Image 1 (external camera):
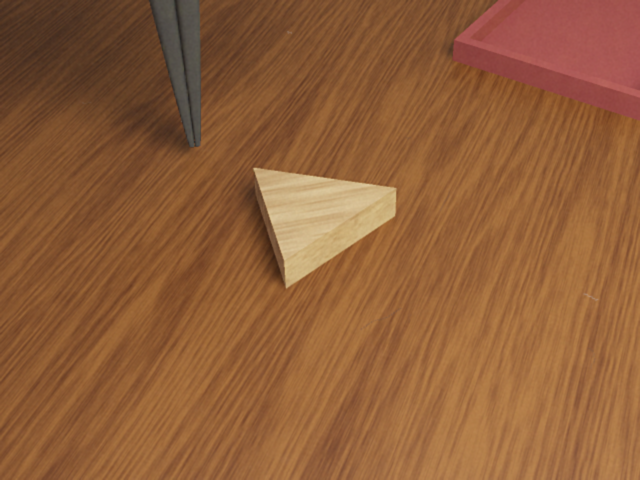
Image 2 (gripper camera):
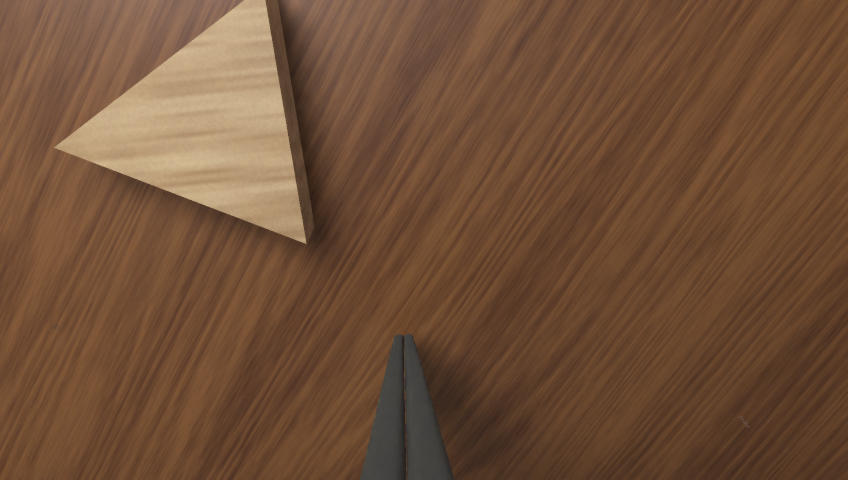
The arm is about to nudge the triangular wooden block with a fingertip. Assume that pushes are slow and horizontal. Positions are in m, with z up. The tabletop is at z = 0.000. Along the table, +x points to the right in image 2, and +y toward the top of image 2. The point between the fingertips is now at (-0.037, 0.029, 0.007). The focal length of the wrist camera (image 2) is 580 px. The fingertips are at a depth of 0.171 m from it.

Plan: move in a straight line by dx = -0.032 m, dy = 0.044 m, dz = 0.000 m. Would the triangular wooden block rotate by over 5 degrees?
No.

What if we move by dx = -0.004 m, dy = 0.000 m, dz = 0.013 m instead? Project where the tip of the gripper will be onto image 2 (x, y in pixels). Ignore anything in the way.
(390, 378)

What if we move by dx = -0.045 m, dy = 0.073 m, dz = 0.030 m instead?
(179, 113)
